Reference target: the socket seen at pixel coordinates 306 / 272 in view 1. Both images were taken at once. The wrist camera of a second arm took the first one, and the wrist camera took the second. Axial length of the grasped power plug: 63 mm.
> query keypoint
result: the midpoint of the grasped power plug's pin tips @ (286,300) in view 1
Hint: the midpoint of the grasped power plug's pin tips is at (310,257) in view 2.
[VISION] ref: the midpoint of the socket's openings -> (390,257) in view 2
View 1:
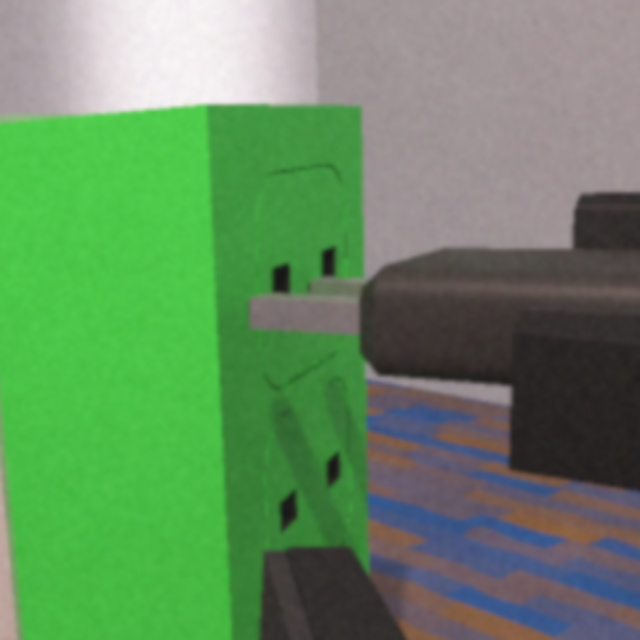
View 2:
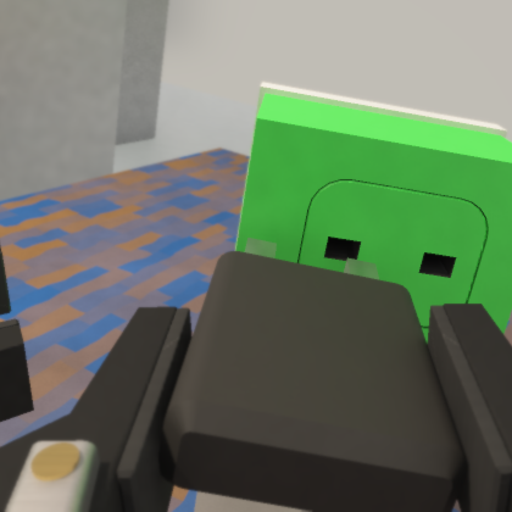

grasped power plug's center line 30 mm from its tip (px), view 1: (508,310)
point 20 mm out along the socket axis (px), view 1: (434,271)
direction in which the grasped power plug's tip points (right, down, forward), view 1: [-0.85, -0.08, 0.52]
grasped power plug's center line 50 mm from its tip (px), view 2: (311,411)
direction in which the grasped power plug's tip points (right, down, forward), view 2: [0.01, -0.34, 0.94]
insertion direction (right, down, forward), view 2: [-0.01, -0.32, 0.95]
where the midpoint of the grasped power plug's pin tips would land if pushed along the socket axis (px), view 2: (309,251)
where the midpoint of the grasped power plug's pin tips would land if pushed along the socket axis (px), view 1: (263,300)
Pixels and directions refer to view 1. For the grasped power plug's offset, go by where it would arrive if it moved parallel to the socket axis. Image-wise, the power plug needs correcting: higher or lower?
Higher
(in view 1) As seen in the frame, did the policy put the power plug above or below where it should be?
Below
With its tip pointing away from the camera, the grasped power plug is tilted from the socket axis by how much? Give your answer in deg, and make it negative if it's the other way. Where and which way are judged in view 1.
1
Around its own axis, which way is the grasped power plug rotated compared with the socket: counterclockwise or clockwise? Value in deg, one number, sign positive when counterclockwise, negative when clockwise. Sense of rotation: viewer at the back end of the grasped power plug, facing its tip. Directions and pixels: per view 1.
-2
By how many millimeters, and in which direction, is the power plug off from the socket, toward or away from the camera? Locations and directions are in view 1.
17.7 mm toward the camera
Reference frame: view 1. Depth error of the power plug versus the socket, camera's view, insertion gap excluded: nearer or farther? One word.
nearer
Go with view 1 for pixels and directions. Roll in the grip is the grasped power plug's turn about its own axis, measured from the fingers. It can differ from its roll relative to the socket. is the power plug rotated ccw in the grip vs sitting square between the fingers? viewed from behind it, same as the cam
no
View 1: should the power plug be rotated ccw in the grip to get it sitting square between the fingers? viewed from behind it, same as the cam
yes
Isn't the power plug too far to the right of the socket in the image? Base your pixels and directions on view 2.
No
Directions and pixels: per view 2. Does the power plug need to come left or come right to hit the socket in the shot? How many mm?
Right, 17.3 mm
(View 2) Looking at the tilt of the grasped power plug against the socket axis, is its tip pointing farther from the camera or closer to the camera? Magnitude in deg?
closer, 1°
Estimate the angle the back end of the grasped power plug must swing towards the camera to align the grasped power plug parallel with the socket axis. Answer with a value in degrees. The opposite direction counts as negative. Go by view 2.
1
